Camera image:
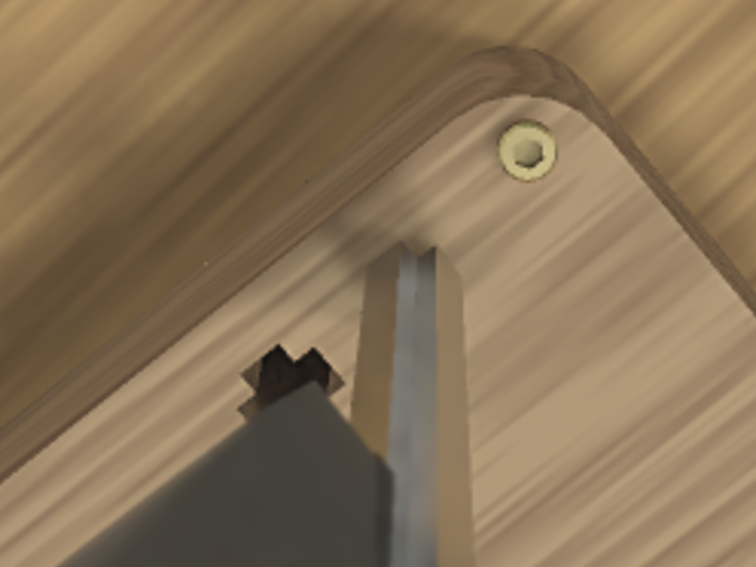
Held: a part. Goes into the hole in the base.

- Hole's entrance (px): (291, 396)
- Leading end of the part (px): (412, 288)
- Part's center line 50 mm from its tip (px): (402, 545)
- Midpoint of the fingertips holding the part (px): (401, 552)
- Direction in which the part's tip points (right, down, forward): [-0.03, -0.08, 1.00]

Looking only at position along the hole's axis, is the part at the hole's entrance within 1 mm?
Yes
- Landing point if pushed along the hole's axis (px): (412, 287)

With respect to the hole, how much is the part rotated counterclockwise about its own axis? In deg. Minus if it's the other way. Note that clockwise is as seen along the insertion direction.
-2

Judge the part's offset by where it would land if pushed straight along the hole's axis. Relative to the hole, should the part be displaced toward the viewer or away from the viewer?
Away from the viewer

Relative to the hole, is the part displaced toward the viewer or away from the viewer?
Toward the viewer

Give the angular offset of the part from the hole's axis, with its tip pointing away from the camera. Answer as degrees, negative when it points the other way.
1

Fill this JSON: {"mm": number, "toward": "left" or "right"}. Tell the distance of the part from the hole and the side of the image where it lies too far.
{"mm": 8.9, "toward": "right"}

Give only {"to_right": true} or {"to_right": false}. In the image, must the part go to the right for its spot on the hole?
{"to_right": false}

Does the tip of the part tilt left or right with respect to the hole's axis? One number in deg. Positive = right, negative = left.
1
